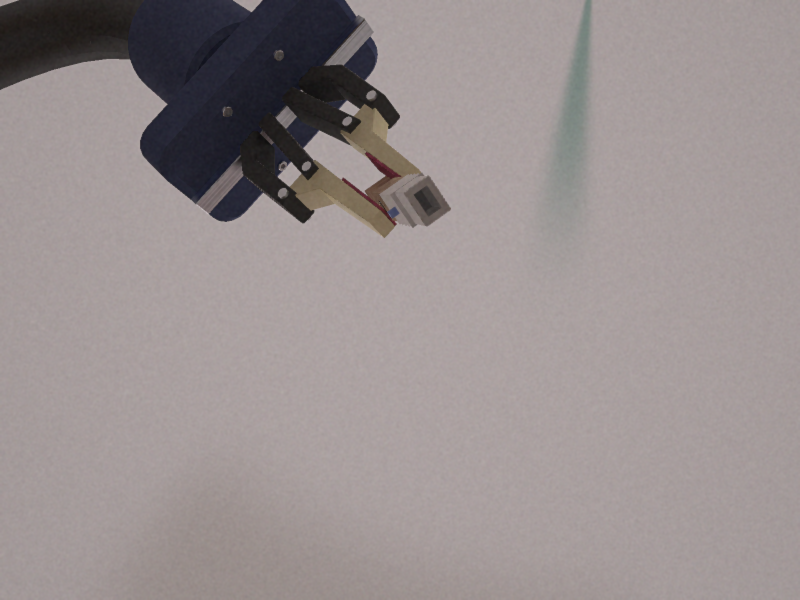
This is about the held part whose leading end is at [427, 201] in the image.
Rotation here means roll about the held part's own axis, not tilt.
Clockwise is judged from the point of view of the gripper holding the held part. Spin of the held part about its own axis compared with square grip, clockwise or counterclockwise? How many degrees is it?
counterclockwise, 13°

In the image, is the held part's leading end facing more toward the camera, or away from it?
toward
